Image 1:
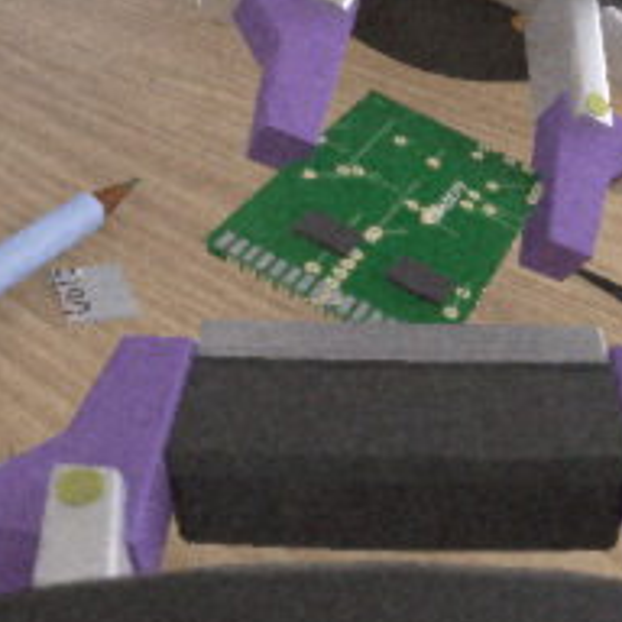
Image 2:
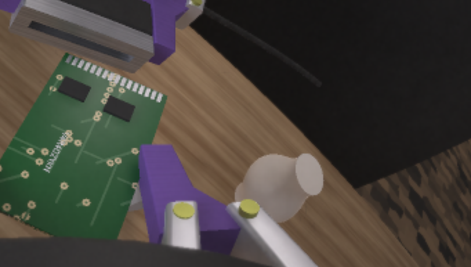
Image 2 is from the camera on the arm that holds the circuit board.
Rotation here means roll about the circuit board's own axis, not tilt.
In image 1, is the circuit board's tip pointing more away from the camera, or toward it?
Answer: toward
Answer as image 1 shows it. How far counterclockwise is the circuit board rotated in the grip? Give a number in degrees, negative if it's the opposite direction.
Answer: 9
